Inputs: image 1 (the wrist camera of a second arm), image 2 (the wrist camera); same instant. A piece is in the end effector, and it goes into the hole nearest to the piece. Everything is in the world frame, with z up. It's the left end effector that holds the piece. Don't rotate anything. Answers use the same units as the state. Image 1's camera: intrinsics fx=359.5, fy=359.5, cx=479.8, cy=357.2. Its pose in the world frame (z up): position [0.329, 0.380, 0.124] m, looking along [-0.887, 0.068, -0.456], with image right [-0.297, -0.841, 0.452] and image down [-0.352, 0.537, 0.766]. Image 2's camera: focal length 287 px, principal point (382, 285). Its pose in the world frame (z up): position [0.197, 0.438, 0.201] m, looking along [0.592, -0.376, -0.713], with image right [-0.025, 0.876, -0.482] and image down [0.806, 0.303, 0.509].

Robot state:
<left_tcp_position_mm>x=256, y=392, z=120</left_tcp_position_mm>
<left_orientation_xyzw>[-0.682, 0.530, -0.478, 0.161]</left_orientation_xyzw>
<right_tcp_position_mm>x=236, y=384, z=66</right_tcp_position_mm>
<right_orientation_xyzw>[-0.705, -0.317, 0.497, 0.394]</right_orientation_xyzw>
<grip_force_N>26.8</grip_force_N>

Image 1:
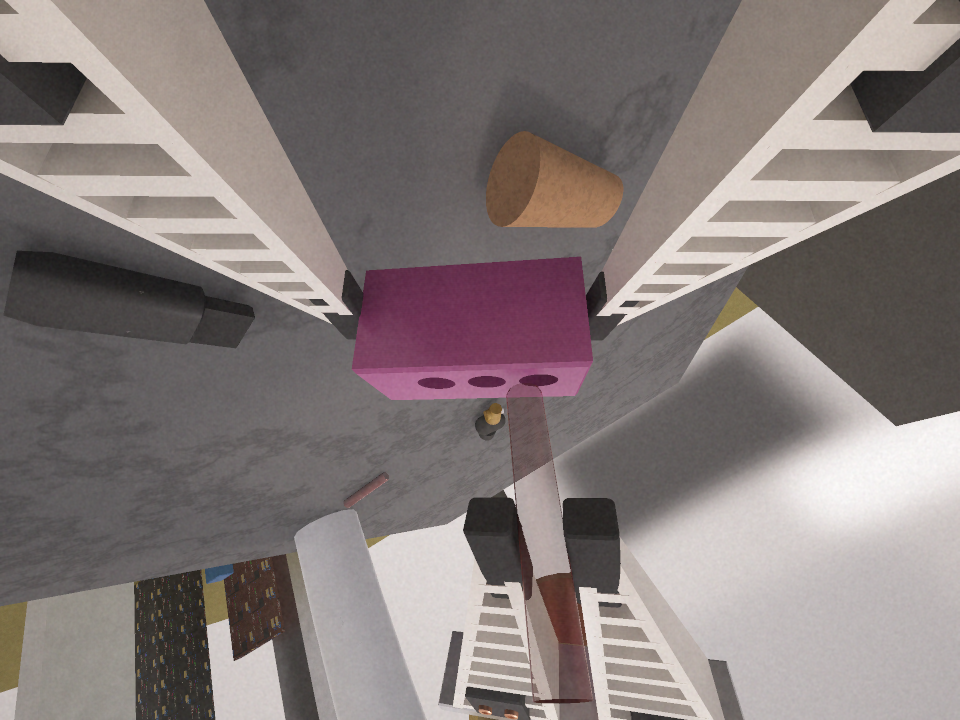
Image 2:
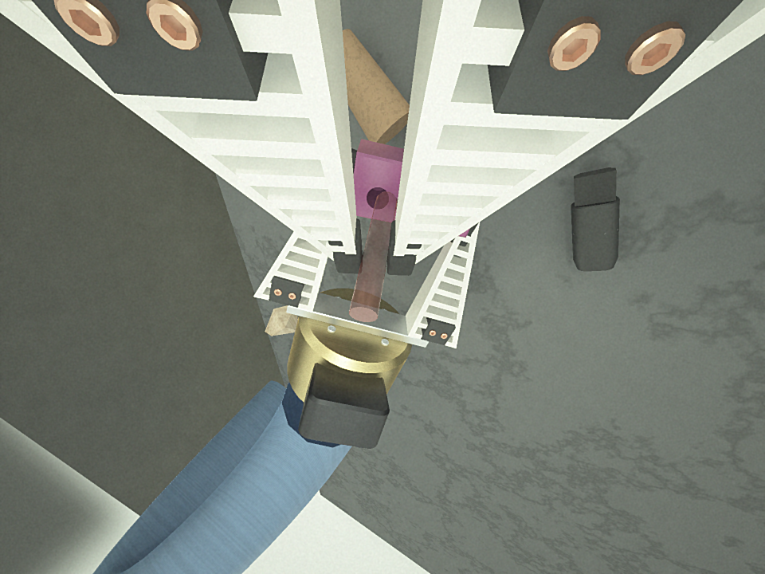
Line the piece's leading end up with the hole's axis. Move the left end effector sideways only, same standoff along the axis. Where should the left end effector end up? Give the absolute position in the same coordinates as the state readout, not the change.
x=257, y=388, z=122

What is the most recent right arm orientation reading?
[-0.705, -0.317, 0.497, 0.394]
